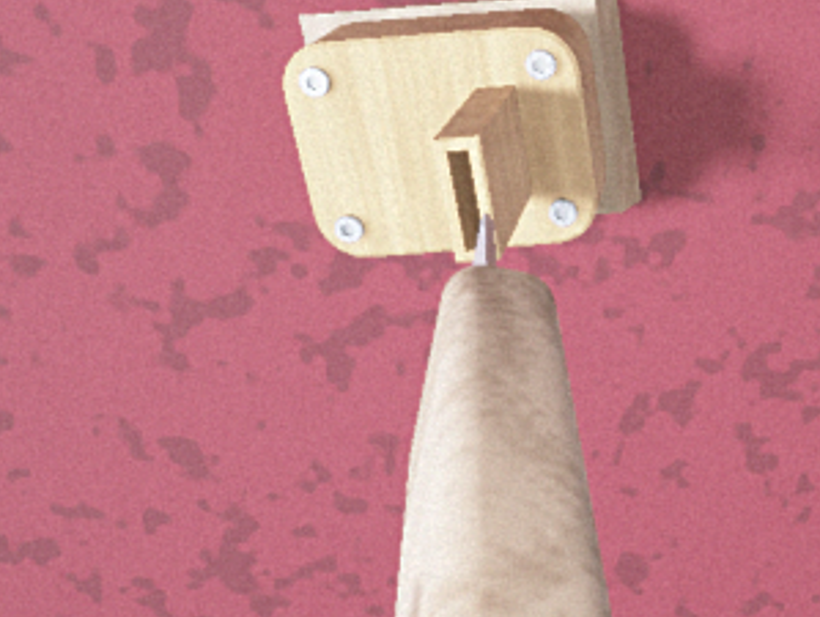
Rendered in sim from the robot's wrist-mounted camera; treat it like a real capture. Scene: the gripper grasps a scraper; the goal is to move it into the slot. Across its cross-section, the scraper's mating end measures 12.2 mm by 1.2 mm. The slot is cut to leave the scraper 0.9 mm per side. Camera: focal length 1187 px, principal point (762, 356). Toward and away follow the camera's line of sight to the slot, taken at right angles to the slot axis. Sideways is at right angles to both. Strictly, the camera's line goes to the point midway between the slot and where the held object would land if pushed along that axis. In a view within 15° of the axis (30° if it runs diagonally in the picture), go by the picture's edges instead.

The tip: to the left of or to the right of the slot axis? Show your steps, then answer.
Tip at (478, 246), slot at (466, 201)
Gap along the axis ≈ 10.6 mm
Pushed straight in, it lands at (493, 219)
Its miss has a component of 32.1 px to the right
Scale that way ≈ 7.74 px/mm
Offset = 32.1 / 7.74 = 4.1 mm
=> Right
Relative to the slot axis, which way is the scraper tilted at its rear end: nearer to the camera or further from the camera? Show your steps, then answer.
Tip at (478, 246)
50 mm back along its center line: (483, 427)
If it were straight, that would be at (370, 445)
The difference has a component of 62.4 px nearer to the camera
At about 9.73 px/mm, that's 62.4 / 9.73 = 6.4 mm
Its rear end leans asin(6.4 / 50) = 7° that way, so its tip points further from the camera
=> Nearer
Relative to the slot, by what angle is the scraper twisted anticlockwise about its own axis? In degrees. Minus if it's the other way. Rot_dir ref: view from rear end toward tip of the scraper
-21
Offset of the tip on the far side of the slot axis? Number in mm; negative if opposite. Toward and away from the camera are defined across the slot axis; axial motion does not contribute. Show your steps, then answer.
Tip at (478, 246), slot at (466, 201)
Gap along the axis ≈ 10.6 mm
Pushed straight in, it lands at (493, 219)
Its miss has a component of 1.6 px further from the camera
Scale that way ≈ 6.93 px/mm
Offset = 1.6 / 6.93 = 0.2 mm
=> +0.2
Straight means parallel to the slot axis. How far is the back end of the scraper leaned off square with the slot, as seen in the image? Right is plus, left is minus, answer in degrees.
9°
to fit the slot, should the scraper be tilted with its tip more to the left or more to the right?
right
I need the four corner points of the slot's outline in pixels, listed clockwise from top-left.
(445, 151), (468, 149), (487, 250), (465, 251)
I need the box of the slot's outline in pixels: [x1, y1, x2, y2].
[445, 149, 487, 251]
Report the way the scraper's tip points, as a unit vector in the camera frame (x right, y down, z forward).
[-0.22, -0.40, 0.89]
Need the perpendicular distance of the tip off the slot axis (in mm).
4.2 mm
